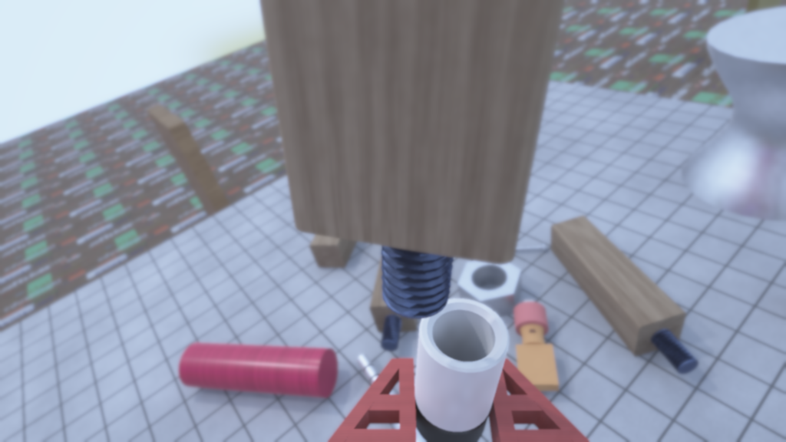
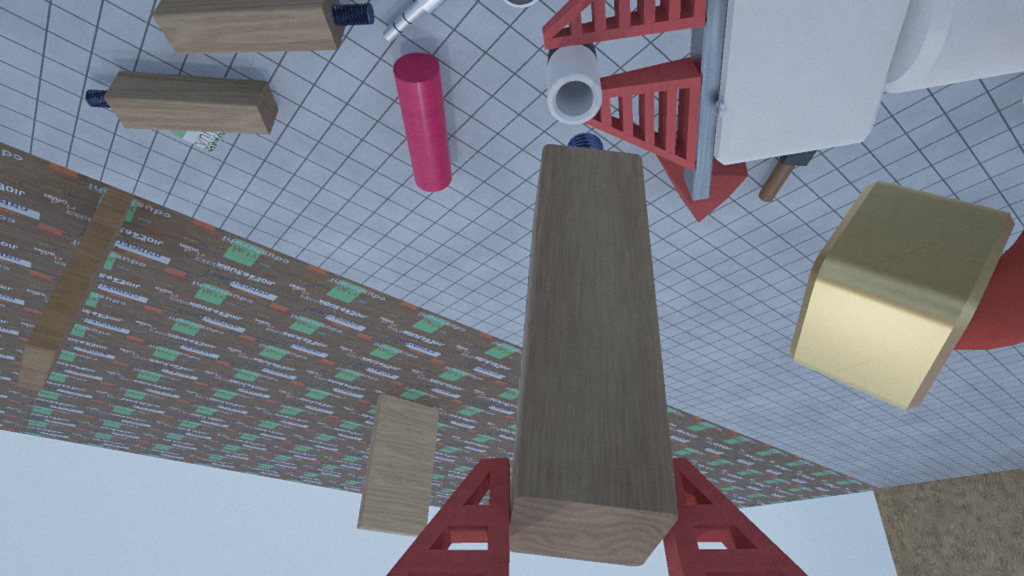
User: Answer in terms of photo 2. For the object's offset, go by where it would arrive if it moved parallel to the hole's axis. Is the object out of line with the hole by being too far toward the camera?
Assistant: No
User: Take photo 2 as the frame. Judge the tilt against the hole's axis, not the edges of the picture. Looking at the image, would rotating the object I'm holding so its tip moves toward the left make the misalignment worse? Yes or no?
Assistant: No
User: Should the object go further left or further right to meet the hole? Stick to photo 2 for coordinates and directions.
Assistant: left
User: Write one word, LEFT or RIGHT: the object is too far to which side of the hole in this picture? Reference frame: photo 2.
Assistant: RIGHT
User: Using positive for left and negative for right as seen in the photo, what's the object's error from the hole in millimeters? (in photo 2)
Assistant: -1.7 mm
